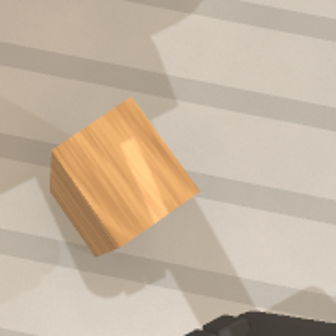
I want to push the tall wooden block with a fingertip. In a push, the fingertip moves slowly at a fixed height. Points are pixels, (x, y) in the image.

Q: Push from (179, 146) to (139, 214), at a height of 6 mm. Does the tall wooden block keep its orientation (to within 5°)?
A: No.

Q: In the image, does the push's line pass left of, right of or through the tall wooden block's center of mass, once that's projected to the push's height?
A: Right of it

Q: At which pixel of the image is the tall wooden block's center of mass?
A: (110, 191)
